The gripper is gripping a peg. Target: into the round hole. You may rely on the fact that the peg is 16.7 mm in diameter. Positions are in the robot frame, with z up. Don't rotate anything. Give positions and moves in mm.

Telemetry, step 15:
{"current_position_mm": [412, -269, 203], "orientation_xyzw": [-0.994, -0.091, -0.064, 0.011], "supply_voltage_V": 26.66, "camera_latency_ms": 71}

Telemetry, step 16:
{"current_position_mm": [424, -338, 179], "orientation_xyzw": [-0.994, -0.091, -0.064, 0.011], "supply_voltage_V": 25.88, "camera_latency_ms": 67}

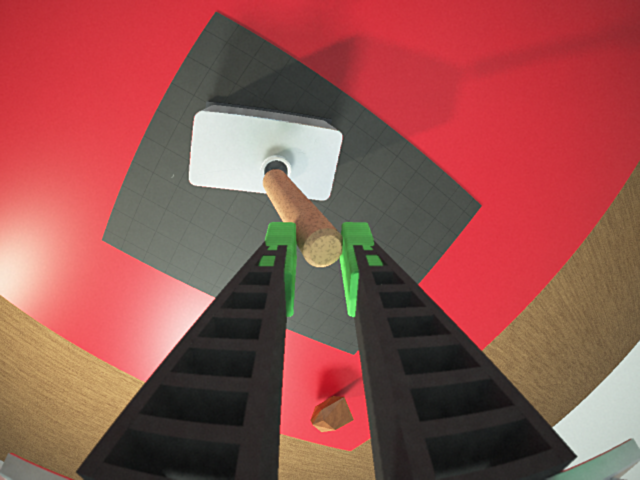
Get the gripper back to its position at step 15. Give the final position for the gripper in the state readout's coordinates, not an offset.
[412, -269, 203]
